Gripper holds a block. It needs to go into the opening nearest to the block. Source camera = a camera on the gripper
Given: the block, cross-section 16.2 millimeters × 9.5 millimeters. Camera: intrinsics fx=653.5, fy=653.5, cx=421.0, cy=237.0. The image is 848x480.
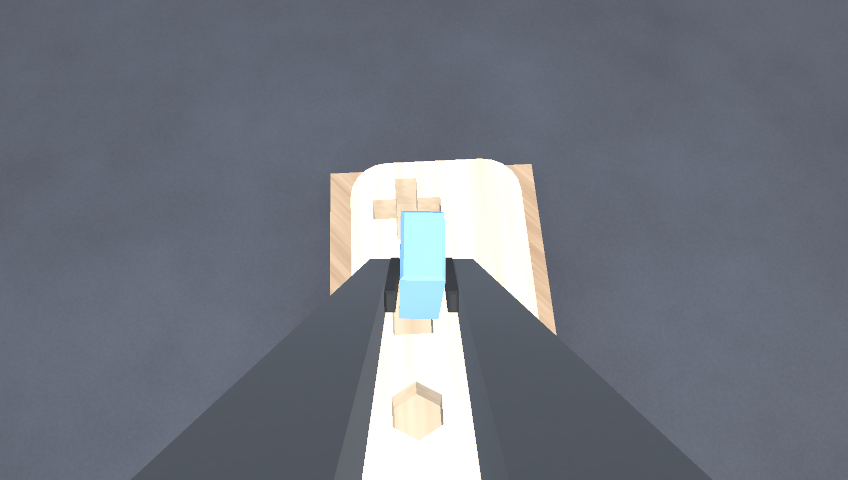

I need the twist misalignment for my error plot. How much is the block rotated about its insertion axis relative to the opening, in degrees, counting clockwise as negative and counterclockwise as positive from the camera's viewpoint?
-3°
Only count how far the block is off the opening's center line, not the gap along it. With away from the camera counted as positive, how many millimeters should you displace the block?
-0.7 mm
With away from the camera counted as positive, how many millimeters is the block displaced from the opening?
0.7 mm
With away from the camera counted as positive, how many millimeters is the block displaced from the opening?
0.7 mm
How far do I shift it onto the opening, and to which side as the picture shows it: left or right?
1.9 mm to the left
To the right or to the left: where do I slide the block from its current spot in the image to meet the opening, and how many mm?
To the left, 1.9 mm
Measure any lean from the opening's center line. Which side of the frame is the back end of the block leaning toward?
Right
